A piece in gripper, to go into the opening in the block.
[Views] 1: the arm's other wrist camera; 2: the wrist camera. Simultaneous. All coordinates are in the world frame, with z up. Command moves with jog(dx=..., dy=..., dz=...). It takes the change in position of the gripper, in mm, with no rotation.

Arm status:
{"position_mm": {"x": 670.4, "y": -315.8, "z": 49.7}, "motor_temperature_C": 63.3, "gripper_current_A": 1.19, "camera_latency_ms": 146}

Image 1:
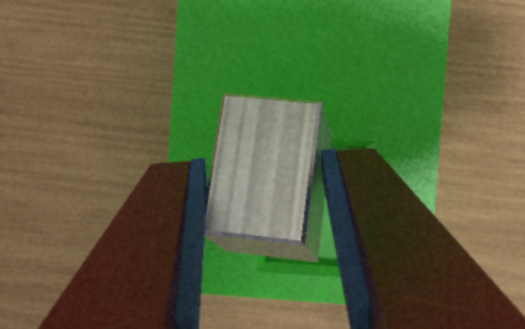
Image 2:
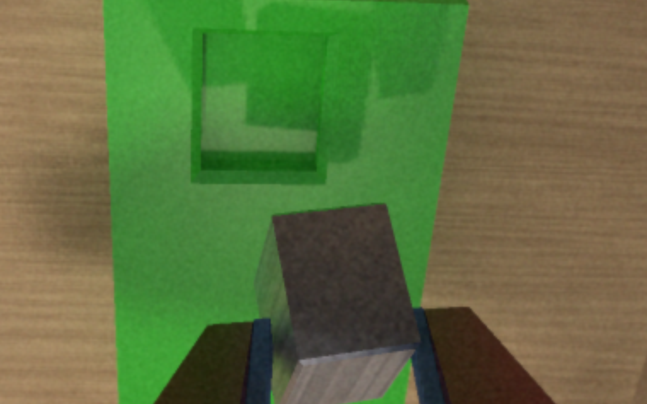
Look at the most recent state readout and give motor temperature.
63.3 C

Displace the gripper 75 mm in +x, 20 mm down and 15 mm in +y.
jog(dx=75.0, dy=15.0, dz=-20.0)
